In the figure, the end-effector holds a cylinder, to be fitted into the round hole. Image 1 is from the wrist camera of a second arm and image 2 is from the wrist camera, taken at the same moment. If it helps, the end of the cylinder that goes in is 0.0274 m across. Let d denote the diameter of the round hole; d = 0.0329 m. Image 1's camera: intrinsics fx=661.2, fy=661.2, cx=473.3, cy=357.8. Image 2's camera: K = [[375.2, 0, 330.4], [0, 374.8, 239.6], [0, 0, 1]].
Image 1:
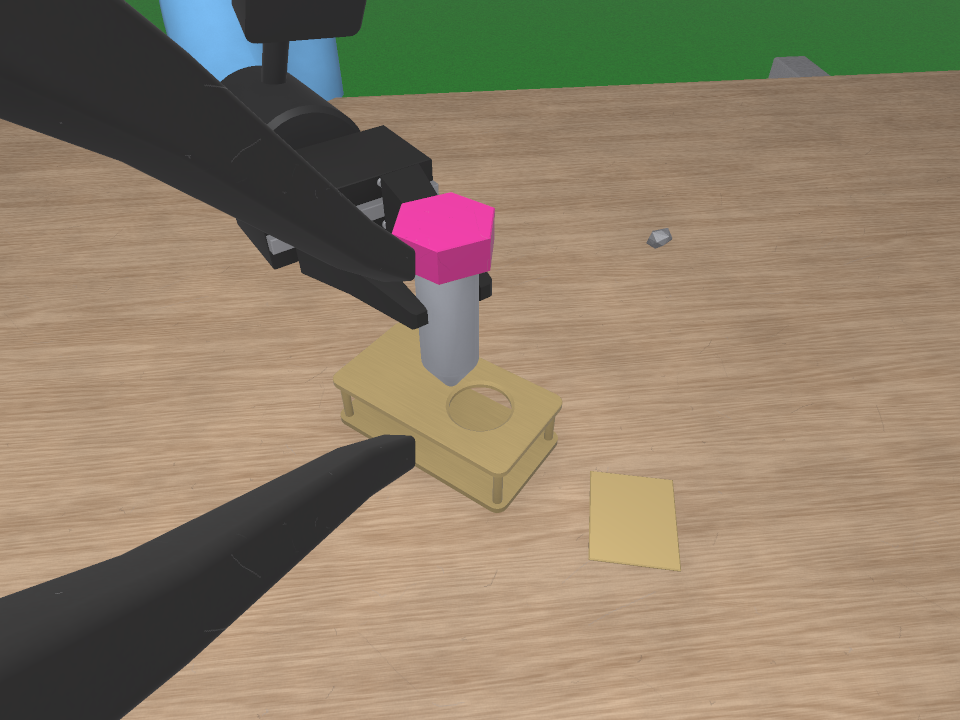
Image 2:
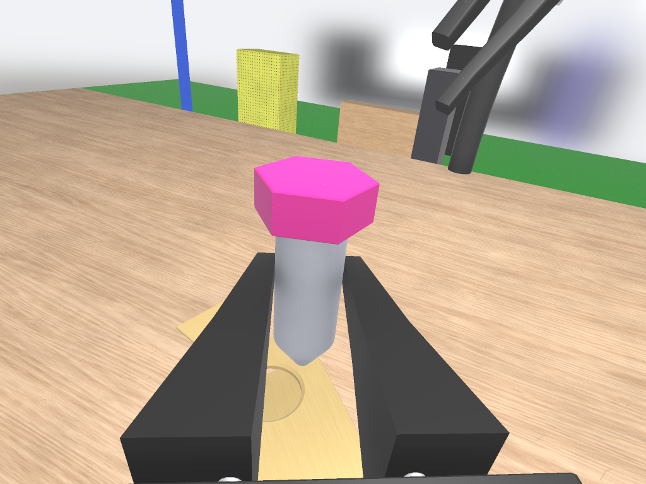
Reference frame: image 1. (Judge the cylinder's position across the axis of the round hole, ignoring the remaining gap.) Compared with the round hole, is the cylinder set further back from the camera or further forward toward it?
Further forward
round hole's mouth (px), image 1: [480, 404]
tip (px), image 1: [451, 381]
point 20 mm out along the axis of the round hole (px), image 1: [480, 377]
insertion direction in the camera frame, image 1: [0.00, 0.73, 0.69]
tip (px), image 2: [302, 360]
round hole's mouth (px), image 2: [268, 389]
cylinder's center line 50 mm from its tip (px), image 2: [309, 271]
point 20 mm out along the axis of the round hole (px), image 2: [269, 361]
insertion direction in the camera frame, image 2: [-0.09, 0.87, 0.49]
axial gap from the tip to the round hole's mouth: 24.1 mm
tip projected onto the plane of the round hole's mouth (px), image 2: [299, 394]
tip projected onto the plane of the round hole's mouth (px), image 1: [452, 414]
